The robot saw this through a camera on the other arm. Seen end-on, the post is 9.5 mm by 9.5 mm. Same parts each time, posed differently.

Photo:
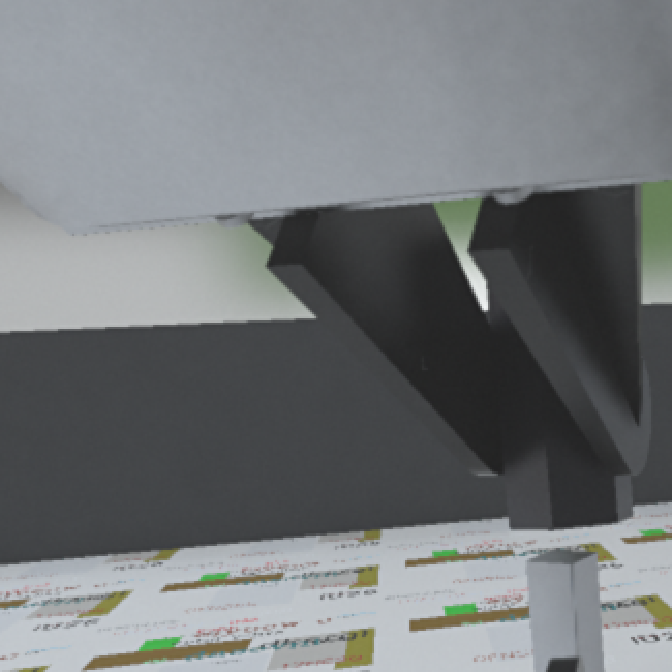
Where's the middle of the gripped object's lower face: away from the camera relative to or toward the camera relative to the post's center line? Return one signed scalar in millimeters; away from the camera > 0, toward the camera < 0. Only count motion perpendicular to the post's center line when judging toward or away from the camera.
3.8

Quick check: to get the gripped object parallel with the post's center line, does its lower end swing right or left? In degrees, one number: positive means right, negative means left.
-1

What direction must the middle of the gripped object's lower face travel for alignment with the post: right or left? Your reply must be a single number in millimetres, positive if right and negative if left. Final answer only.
-2.3

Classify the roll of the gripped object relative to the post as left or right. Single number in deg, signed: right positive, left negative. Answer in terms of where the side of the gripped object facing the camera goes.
13

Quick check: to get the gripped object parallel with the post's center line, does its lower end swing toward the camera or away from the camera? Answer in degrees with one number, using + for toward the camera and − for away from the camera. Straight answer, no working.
-6

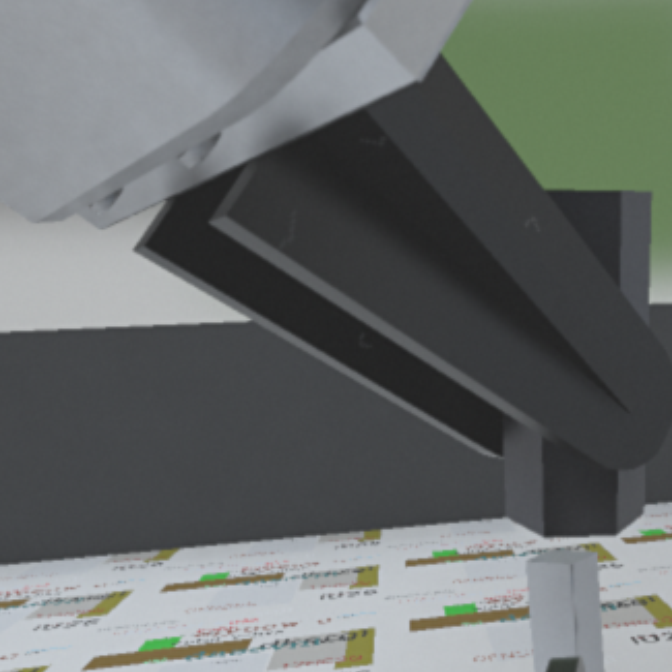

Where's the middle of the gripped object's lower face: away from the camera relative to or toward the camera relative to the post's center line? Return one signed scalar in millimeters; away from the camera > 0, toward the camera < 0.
-8.3

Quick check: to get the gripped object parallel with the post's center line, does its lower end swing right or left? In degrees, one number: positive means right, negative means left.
3

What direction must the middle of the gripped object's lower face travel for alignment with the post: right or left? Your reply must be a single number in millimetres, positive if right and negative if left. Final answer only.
-2.8

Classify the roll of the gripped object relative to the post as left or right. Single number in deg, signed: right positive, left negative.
3

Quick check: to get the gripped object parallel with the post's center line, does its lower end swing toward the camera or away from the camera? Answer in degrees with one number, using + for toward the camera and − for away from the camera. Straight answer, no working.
9

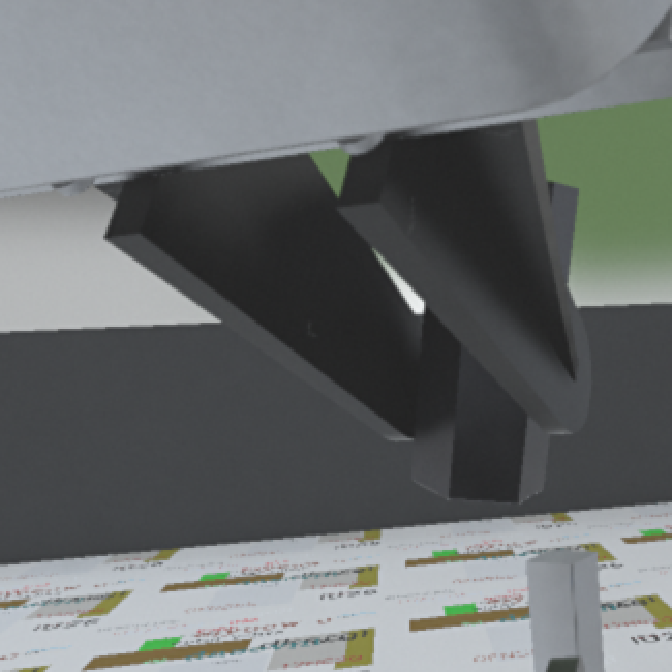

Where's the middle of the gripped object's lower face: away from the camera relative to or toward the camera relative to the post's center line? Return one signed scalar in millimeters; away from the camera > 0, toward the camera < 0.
2.3

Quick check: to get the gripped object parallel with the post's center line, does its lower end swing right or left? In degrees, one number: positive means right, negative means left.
10

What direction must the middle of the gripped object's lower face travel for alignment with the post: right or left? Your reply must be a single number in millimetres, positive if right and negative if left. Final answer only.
13.4

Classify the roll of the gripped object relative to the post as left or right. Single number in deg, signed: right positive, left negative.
10

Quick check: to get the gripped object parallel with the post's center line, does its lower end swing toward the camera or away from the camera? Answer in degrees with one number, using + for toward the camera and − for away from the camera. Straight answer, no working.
8

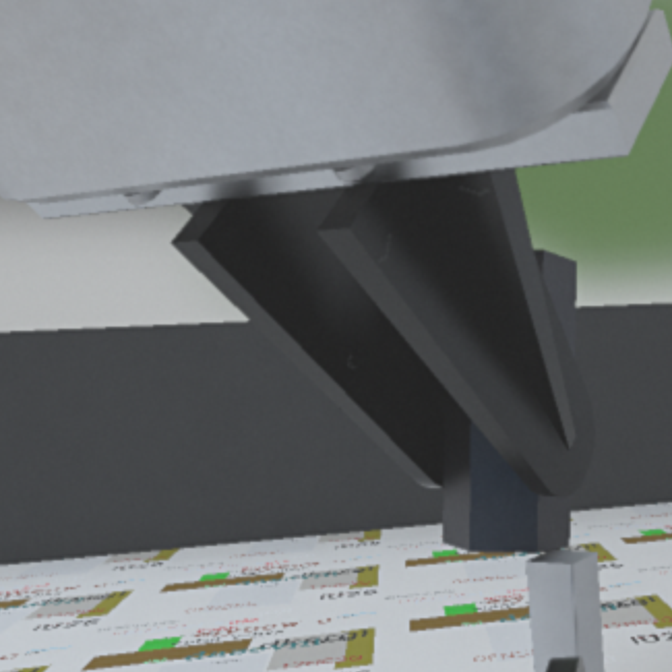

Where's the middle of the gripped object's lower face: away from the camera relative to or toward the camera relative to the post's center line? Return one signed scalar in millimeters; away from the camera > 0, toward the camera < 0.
6.0

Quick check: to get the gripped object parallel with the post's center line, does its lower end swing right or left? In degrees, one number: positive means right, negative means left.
5

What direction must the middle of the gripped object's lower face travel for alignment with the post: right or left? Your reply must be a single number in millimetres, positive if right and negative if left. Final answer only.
9.5

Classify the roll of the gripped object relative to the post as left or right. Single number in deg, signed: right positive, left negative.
0

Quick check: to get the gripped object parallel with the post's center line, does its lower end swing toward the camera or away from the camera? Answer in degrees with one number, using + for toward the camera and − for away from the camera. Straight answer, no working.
-4
